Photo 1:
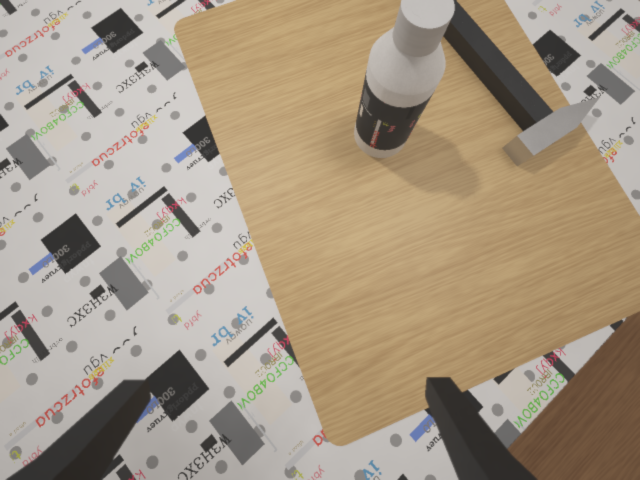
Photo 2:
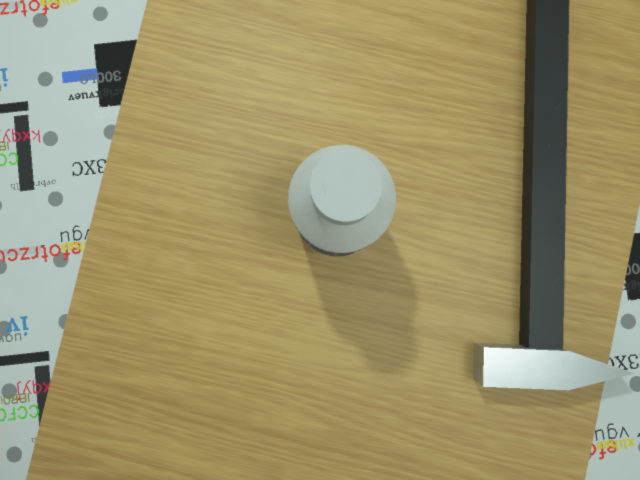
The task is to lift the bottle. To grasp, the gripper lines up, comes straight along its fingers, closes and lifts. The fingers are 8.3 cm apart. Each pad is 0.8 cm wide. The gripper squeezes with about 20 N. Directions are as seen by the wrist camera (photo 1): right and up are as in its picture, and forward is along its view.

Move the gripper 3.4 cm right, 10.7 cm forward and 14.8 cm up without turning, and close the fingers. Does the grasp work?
No.
